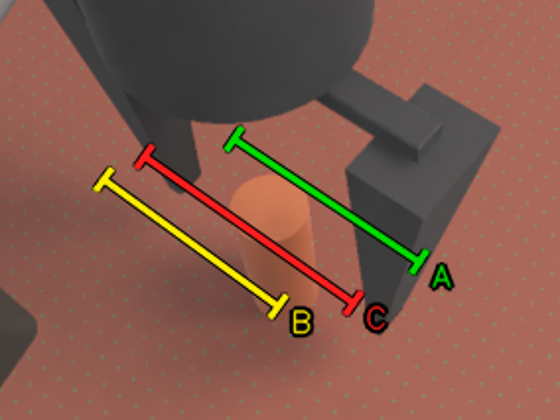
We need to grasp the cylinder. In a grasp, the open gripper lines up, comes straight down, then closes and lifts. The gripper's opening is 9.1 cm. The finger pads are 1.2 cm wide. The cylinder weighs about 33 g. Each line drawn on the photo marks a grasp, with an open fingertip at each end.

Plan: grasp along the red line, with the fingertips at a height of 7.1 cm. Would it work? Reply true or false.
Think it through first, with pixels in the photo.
Open fingertips: [144, 156] and [353, 303]
Way in: clear.
Between the pads: nothing. They close 0.6 cm short of it.
Answer: false
